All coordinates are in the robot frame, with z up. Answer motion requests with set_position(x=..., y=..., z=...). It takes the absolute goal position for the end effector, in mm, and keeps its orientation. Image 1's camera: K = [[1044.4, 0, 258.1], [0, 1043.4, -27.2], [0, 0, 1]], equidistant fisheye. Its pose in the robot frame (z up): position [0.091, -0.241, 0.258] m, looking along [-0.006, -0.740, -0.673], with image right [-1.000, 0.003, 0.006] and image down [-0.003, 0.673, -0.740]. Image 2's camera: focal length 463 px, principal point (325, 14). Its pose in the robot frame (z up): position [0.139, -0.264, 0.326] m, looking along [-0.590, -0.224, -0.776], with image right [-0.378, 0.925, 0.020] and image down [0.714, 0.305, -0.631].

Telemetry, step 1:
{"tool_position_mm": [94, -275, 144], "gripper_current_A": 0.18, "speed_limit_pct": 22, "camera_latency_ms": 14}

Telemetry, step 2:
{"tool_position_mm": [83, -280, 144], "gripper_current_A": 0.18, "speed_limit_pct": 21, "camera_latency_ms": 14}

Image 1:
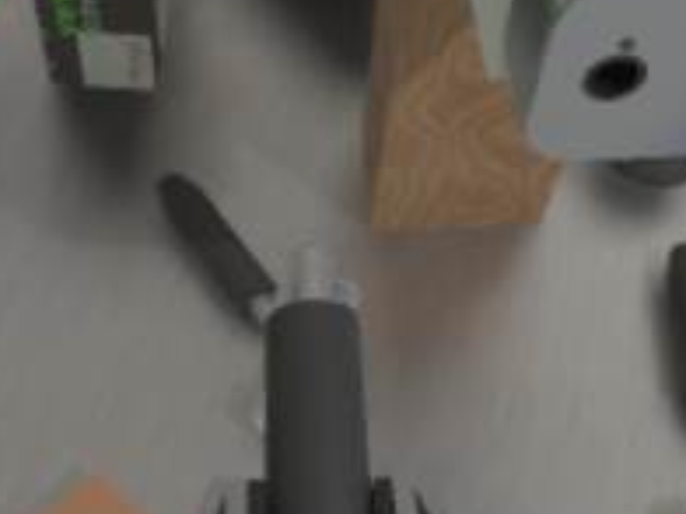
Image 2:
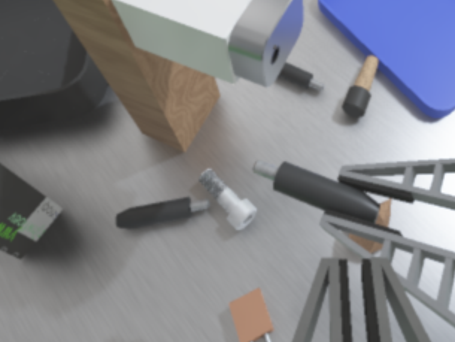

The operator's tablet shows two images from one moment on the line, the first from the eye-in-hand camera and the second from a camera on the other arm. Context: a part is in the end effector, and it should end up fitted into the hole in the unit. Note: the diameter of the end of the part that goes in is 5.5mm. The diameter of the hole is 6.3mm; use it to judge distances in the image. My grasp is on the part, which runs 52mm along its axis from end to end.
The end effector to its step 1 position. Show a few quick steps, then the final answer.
Now at [83, -280, 144]
Move by [11, 5, 0]
x: 83 + 11 = 94
y: -280 + 5 = -275
z: 144 + 0 = 144
So: set_position(x=94, y=-275, z=144)

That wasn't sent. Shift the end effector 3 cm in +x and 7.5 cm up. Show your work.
Now at [83, -280, 144]
Move by [30, 0, 75]
x: 83 + 30 = 113
y: -280 + 0 = -280
z: 144 + 75 = 219
So: set_position(x=113, y=-280, z=219)

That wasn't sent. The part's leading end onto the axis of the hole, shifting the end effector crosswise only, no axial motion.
set_position(x=47, y=-280, z=171)
